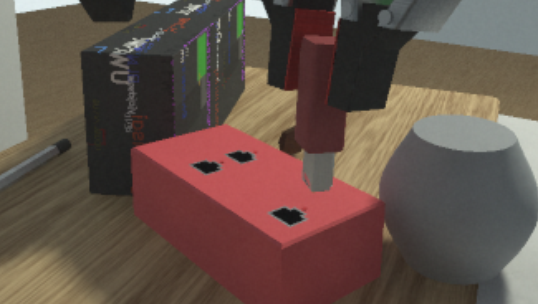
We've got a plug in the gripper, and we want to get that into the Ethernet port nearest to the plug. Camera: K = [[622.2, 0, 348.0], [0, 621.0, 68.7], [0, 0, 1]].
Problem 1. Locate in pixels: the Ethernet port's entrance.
(287, 216)
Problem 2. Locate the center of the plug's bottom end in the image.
(315, 185)
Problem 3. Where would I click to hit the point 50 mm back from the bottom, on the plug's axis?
(325, 47)
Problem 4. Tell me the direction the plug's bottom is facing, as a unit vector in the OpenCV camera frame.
[-0.08, 0.97, 0.22]
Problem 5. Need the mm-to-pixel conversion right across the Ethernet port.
2.6
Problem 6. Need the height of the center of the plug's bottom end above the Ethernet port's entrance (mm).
18.6 mm
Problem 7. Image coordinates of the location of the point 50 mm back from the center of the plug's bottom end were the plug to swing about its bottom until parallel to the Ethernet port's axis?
(320, 49)
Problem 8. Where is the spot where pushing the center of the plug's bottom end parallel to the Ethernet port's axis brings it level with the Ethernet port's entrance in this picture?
(313, 231)
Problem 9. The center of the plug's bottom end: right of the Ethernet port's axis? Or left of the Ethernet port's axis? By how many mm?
Right, 10.0 mm
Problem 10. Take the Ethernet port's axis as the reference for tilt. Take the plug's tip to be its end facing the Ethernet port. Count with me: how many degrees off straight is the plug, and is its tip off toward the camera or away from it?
2.6 degrees, toward the camera.
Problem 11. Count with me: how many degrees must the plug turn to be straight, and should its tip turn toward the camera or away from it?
2.6 degrees, away from the camera.
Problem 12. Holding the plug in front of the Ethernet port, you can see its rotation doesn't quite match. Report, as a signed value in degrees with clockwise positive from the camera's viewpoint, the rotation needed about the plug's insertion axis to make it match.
-23.1 degrees
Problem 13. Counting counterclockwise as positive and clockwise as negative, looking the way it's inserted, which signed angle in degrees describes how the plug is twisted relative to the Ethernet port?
-23.1°
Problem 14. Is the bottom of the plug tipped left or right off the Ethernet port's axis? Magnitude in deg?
Left, 2.0°
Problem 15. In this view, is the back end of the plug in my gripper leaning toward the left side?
No
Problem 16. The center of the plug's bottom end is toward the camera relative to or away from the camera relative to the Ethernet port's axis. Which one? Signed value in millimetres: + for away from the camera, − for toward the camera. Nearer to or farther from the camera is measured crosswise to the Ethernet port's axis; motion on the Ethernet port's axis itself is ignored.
-11.3
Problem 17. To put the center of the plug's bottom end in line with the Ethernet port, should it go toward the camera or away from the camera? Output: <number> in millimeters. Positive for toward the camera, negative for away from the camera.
-11.3
